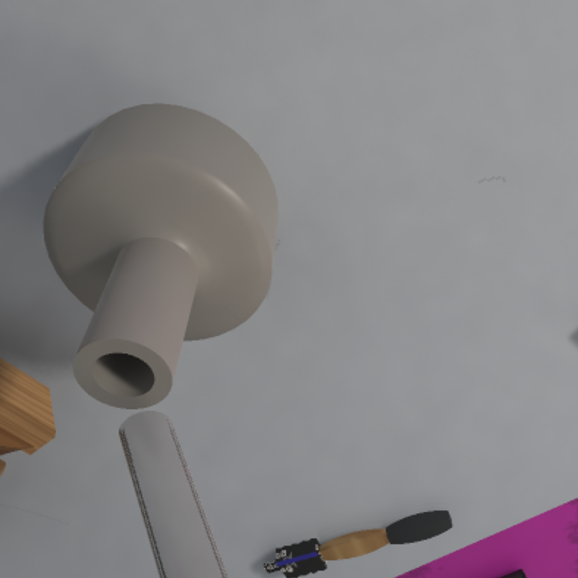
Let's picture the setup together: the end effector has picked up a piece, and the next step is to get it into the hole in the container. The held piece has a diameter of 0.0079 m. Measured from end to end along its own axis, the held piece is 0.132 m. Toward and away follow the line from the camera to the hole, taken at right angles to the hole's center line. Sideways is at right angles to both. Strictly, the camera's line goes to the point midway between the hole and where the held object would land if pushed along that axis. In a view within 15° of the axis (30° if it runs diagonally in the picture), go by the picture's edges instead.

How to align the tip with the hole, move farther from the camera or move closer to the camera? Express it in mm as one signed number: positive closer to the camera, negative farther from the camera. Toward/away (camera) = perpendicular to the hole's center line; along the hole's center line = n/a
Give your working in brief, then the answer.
Tip at x=146, y=430, hole at x=123, y=375
Gap along the axis ≈ 1.5 mm
Pushed straight in, it lands at x=148, y=424
Its miss has a component of 41.2 px farther from the camera
Scale that way ≈ 4.74 px/mm
Offset = 41.2 / 4.74 = 8.7 mm
Answer: 8.7
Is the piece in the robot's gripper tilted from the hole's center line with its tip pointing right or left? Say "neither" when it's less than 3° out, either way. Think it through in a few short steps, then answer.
Tip at x=146, y=430
20 mm back along its center line: x=174, y=516
If it were straight, that would be at x=120, y=527
The difference has a component of 48.8 px right
At about 7.78 px/mm, that's 48.8 / 7.78 = 6.3 mm
Its rear end leans asin(6.3 / 20) = 18° that way, so its tip points left
Answer: Left
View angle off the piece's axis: 40°
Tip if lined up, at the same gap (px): x=121, y=381
